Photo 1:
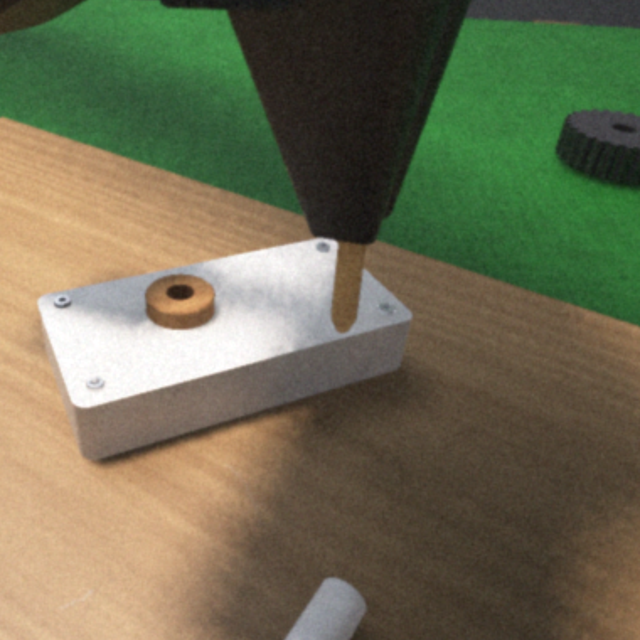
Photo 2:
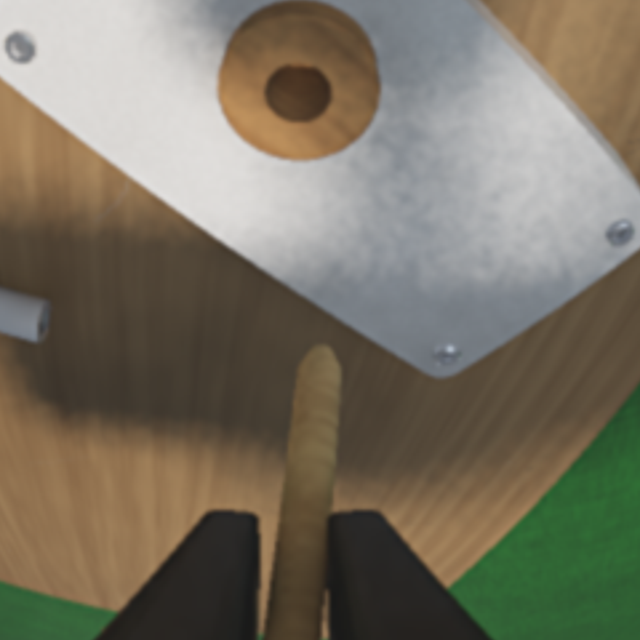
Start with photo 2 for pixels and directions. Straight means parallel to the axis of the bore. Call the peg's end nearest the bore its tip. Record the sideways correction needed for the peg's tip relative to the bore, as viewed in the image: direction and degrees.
Left, 3°

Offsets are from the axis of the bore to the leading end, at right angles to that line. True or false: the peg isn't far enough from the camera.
False

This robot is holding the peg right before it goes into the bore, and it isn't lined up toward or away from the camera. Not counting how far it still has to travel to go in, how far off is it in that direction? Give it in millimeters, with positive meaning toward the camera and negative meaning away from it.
-39 mm

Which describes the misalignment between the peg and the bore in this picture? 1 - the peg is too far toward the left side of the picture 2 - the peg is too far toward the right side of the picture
2

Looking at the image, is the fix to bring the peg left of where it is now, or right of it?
The fix is to bring it left.
